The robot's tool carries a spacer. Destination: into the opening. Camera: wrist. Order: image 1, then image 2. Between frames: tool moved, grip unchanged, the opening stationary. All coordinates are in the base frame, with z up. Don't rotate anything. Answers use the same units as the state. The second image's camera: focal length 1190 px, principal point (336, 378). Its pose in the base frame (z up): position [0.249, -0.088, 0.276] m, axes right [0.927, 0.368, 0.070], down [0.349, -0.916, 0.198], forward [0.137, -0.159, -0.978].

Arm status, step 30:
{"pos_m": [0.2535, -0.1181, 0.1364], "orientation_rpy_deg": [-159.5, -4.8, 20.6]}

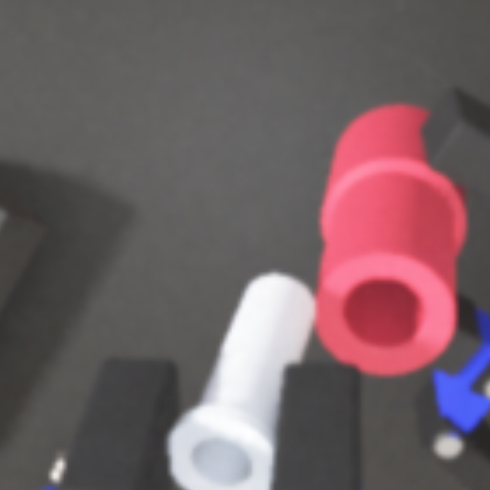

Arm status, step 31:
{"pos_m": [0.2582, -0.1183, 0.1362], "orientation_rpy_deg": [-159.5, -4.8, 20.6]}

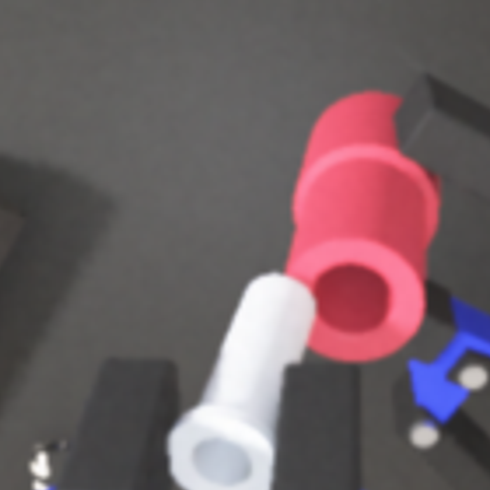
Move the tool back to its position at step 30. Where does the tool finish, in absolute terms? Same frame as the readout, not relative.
[0.2535, -0.1181, 0.1364]

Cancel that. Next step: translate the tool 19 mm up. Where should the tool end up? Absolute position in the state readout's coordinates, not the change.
[0.2582, -0.1183, 0.1552]

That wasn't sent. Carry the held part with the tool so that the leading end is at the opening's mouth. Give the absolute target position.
[0.2670, -0.1142, 0.1364]
